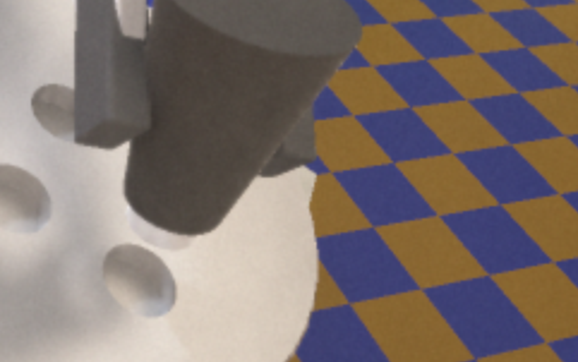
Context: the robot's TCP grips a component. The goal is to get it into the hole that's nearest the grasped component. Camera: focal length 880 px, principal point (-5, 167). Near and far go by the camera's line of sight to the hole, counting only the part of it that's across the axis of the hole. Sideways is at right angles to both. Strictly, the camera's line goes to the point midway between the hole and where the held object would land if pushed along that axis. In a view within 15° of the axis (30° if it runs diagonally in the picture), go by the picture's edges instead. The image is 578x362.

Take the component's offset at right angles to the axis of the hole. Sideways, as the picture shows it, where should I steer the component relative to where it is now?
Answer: Further right
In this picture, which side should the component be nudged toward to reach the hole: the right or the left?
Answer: It should be nudged toward the right.
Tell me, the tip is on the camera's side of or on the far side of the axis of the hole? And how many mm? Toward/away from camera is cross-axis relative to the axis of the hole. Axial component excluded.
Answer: 5 mm to the far side
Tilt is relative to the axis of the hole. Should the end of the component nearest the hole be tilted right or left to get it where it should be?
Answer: left
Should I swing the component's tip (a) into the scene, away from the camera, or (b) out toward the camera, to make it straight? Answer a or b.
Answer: a
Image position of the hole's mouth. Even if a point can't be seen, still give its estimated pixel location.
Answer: (140, 279)
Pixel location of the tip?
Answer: (162, 224)
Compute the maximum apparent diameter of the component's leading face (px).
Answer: 74
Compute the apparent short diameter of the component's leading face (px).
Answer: 45
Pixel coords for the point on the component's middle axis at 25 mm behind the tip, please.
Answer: (204, 126)
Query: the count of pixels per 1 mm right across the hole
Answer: 4.9
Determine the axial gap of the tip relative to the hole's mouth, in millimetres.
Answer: 11
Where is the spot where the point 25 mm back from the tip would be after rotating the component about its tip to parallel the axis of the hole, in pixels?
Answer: (232, 151)
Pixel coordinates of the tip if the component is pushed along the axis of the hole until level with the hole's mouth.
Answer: (135, 252)
